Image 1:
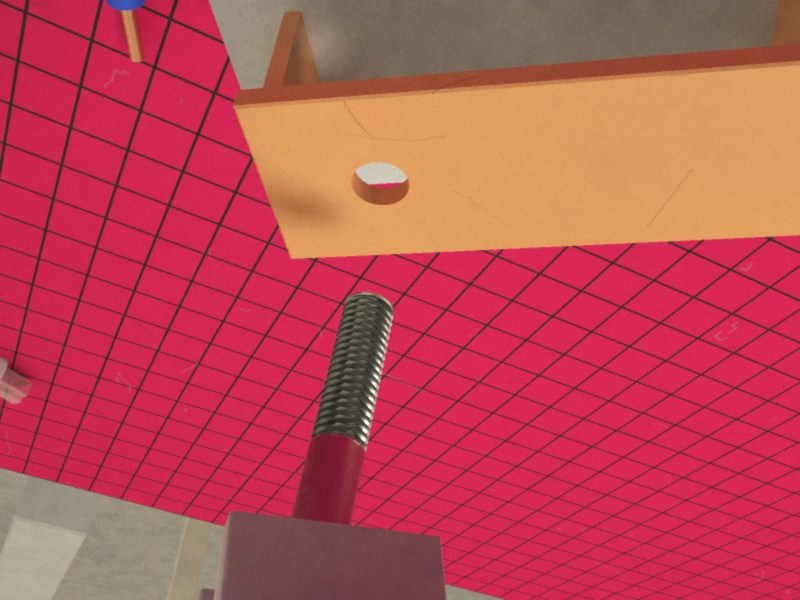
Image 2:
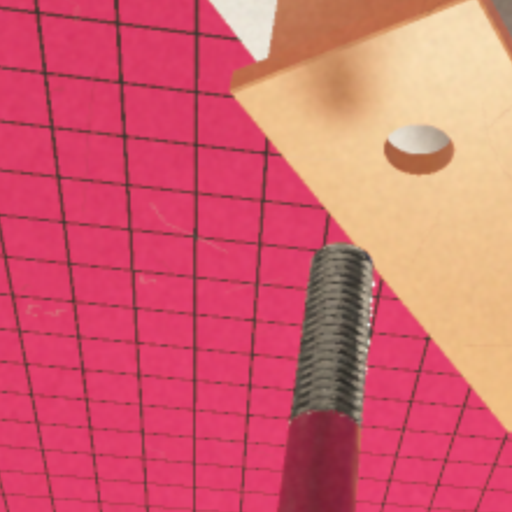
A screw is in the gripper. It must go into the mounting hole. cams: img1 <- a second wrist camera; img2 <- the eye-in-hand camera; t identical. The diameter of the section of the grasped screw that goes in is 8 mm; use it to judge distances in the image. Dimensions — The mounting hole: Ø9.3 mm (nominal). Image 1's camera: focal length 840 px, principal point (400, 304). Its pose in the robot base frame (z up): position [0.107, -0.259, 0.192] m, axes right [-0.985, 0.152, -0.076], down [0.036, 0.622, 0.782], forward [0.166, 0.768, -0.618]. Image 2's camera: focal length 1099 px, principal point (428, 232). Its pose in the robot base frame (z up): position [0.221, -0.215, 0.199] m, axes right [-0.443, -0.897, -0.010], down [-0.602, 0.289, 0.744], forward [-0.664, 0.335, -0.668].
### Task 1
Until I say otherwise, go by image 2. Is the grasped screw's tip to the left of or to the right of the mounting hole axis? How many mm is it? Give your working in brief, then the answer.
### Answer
Tip at (342, 263), mounting hole at (419, 150)
Gap along the axis ≈ 17.3 mm
Pushed straight in, it lands at (351, 163)
Its miss has a component of 67.4 px left
Scale that way ≈ 7.59 px/mm
Offset = 67.4 / 7.59 = 8.9 mm
Answer: 8.9 mm left
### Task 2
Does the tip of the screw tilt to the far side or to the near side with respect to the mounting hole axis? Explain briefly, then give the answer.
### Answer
Tip at (342, 263)
30 mm back along its center line: (320, 471)
If it were straight, that would be at (325, 483)
The difference has a component of 11.1 px to the near side
At about 4.85 px/mm, that's 11.1 / 4.85 = 2.3 mm
Its tail end leans asin(2.3 / 30) = 4° that way, so its tip points to the far side
Answer: Far side
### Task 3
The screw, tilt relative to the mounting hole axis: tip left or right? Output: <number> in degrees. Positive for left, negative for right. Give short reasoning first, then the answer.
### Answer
Tip at (342, 263)
30 mm back along its center line: (320, 471)
If it were straight, that would be at (325, 483)
The difference has a component of 4.4 px left
At about 9.71 px/mm, that's 4.4 / 9.71 = 0.5 mm
Its tail end leans asin(0.5 / 30) = 1° that way, so its tip points right
Answer: -1
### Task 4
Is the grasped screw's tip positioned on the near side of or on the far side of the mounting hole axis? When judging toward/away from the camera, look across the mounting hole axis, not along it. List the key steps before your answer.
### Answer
Image 2: tip at (342, 263), mounting hole at (419, 150)
Image 1: tip at (369, 306), mounting hole at (380, 184)
Let g be the gap along the axis, d the offset away from image 2's camera, and s the offset to the right in image 2
s ≈ -8.9 mm
In image 2 it looks 14.0 mm out along the axis: 0.69 g + 0.72 d + 0.03 s = 14.0
In image 1 it looks 0.8 mm across the axis (right is positive): 0.97 d + 0.26 s = 0.8
Solving: g = 17.3 mm, d = 3.2 mm
Answer: Far side
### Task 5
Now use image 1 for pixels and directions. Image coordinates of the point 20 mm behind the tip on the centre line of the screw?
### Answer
(344, 416)
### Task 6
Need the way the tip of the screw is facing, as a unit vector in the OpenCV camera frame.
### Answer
[0.15, -0.77, 0.62]
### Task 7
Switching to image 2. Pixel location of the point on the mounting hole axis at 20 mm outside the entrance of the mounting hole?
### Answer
(416, 266)
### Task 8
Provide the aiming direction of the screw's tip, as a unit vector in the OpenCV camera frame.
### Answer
[0.02, -0.69, 0.72]
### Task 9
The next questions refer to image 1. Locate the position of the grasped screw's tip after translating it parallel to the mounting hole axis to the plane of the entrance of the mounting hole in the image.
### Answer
(379, 225)
